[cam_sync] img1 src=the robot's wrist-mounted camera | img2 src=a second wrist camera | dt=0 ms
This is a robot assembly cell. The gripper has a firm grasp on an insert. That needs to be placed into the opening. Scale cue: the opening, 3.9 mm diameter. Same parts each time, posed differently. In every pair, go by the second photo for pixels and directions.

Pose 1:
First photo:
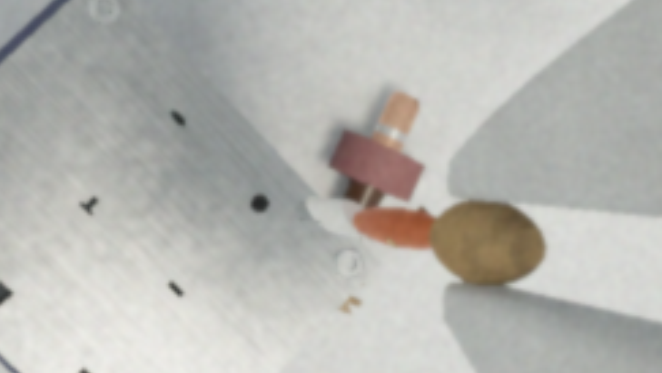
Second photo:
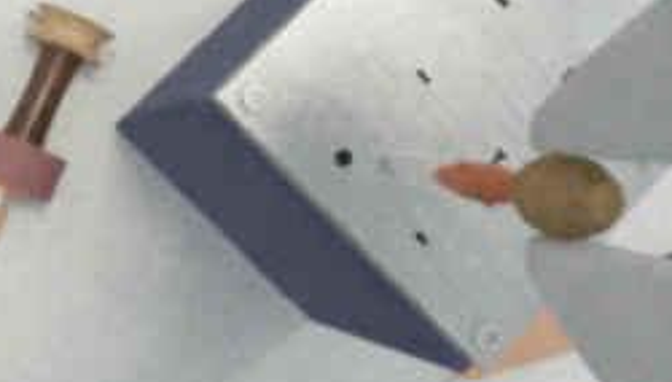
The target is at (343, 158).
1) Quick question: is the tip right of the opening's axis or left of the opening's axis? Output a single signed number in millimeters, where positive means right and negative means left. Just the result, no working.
0.0

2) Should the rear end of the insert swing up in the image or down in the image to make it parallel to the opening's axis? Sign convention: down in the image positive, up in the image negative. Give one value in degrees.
0

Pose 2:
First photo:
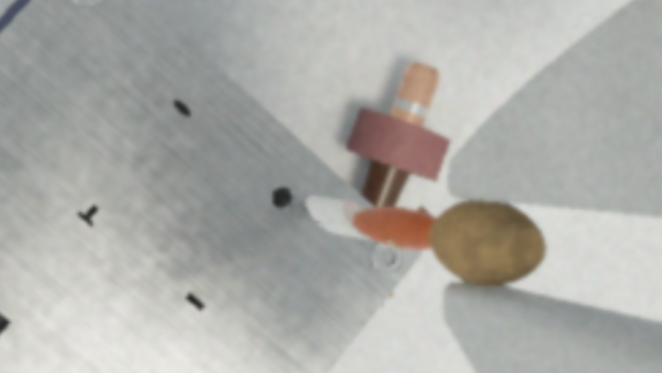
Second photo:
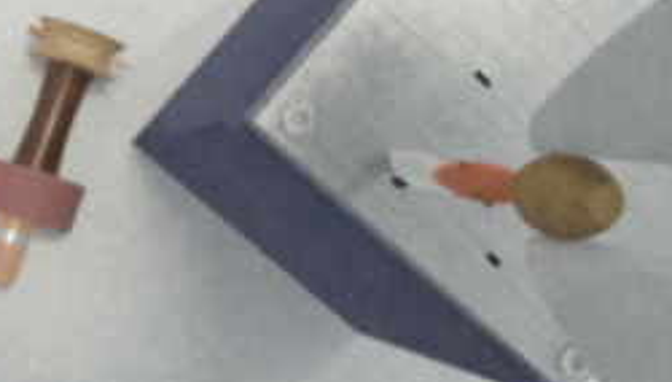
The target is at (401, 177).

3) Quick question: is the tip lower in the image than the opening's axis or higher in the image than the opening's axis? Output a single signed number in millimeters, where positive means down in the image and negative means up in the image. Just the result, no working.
-1.6

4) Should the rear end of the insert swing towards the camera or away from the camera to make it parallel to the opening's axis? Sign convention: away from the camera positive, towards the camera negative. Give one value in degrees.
0

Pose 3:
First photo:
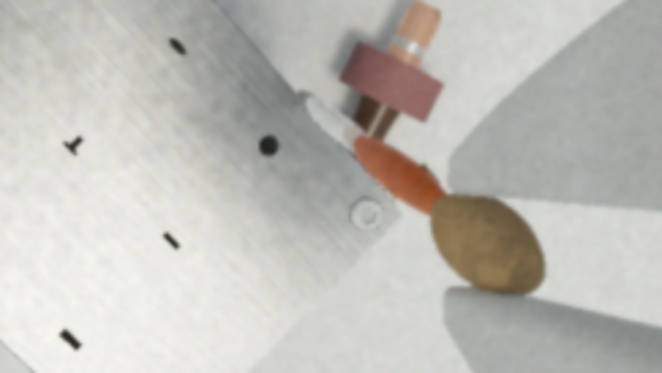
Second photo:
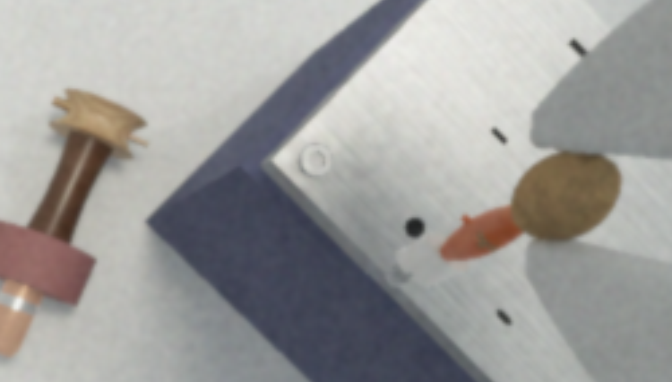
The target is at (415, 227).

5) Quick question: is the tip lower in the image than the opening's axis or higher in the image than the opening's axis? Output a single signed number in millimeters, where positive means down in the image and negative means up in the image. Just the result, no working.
9.1

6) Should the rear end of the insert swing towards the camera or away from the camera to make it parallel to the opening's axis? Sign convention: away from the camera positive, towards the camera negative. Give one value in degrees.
1

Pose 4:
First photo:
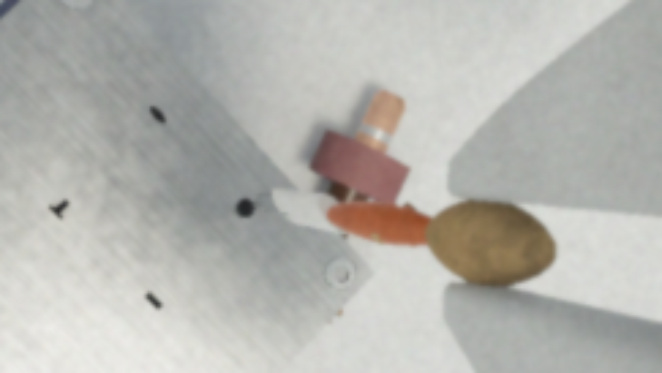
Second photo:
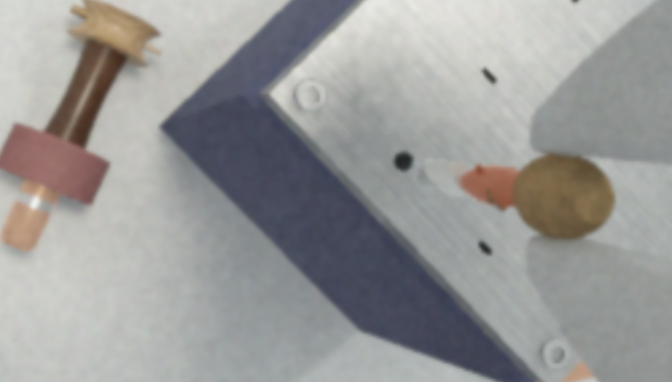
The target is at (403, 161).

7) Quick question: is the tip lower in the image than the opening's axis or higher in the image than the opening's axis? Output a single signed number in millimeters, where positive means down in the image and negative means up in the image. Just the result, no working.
1.7

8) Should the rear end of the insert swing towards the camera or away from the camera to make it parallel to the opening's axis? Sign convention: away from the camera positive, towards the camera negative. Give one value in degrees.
4

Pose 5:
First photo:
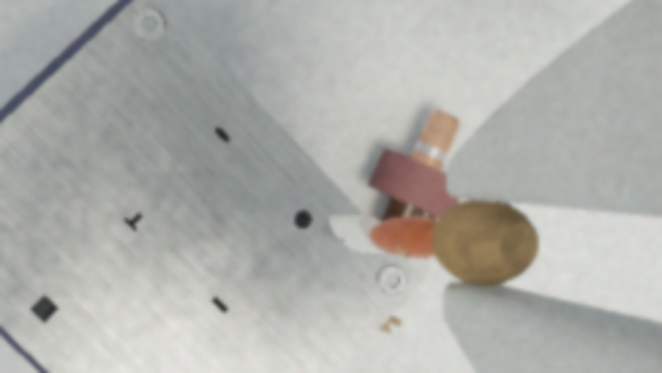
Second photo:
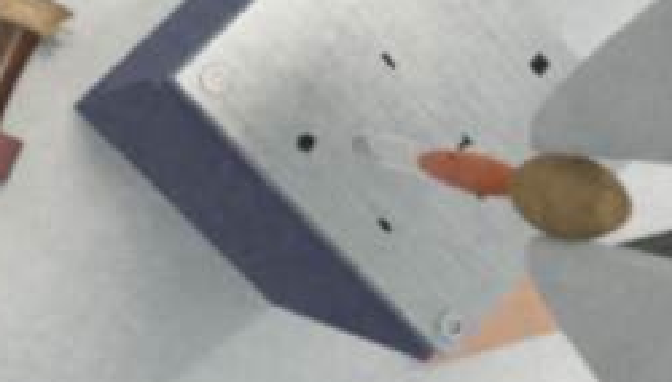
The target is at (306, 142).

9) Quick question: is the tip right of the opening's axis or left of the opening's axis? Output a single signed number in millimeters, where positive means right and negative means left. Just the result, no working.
2.7

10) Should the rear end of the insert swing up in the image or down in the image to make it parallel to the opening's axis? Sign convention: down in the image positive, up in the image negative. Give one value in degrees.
-2

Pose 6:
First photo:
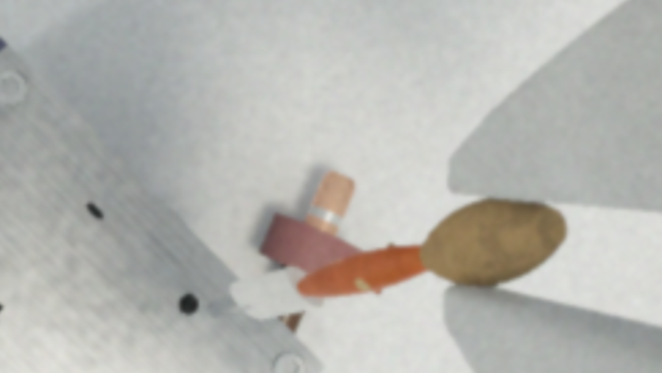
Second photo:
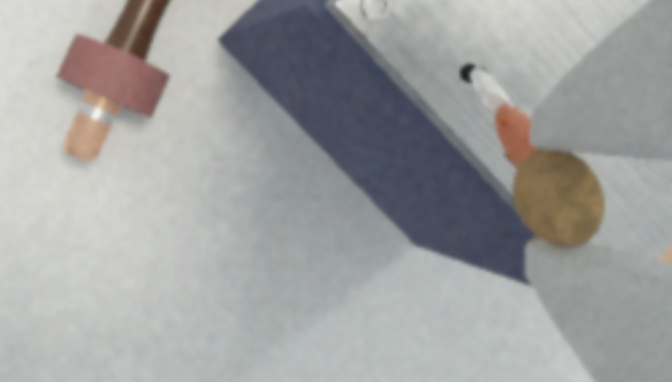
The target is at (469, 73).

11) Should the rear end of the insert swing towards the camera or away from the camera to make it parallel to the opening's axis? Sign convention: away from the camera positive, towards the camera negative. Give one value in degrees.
8
